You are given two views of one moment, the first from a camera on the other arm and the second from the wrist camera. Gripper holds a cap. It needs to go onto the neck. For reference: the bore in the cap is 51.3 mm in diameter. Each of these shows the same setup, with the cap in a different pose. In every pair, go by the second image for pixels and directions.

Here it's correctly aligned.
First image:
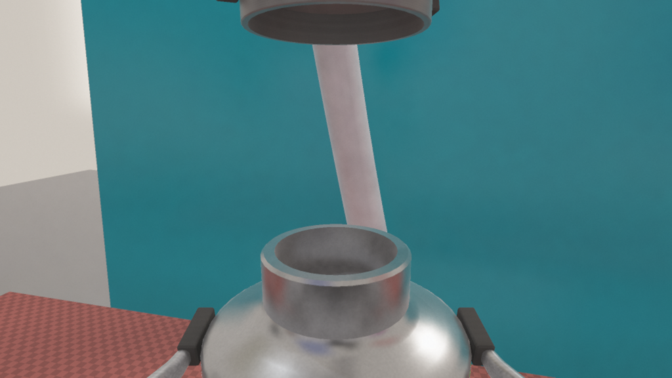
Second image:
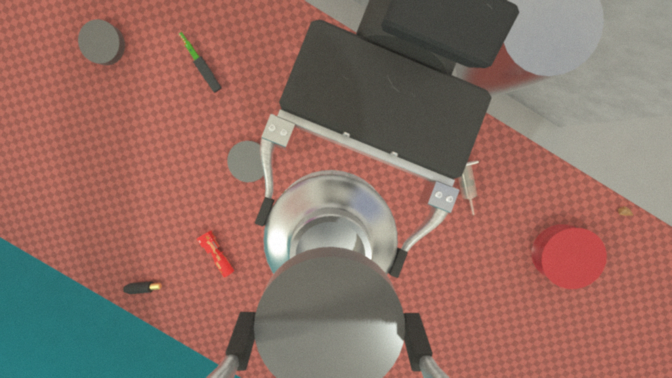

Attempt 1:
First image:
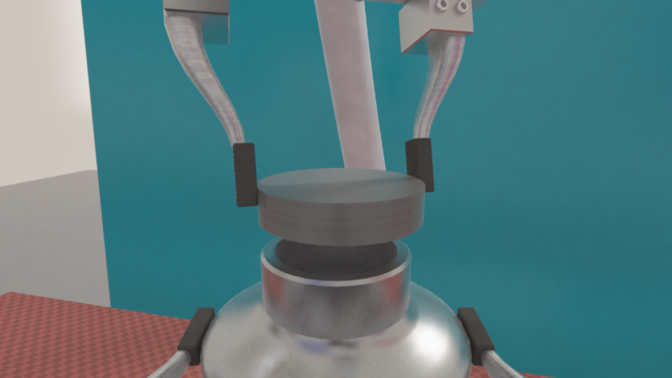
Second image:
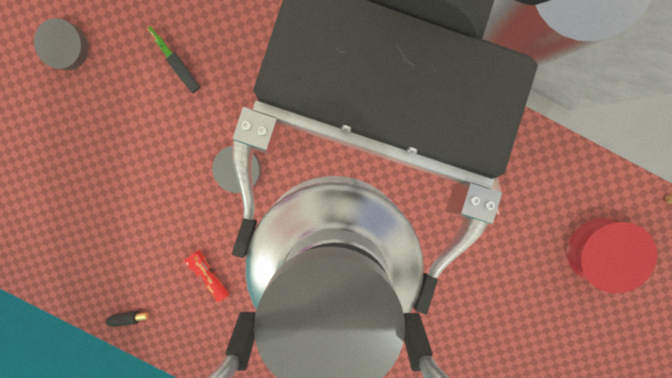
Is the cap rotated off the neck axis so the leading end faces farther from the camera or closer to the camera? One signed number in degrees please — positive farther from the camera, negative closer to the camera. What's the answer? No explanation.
0
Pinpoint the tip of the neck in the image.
(335, 297)
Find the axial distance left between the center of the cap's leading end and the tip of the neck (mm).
10.4

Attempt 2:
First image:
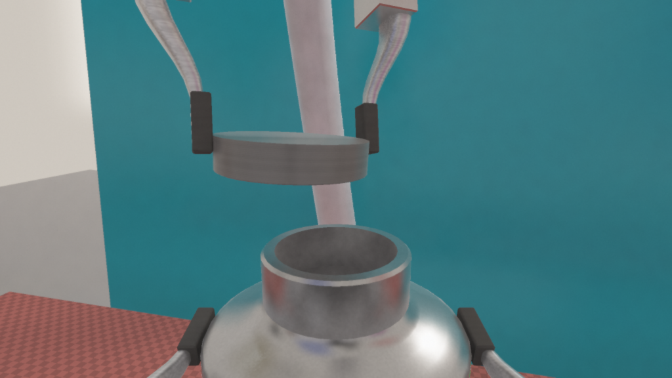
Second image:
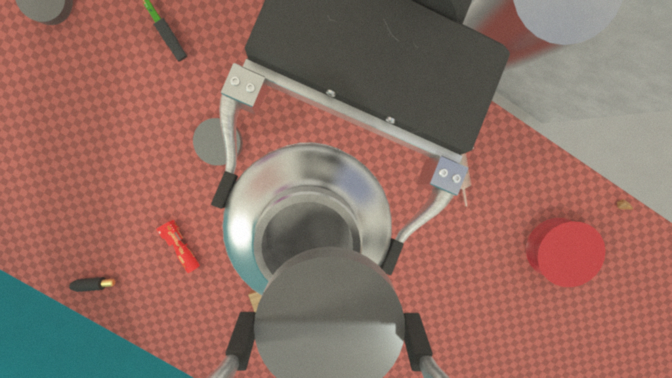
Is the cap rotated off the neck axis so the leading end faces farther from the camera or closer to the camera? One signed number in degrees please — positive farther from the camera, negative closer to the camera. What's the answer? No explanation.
1
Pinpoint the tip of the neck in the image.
(307, 246)
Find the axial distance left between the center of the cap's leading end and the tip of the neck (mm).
24.3
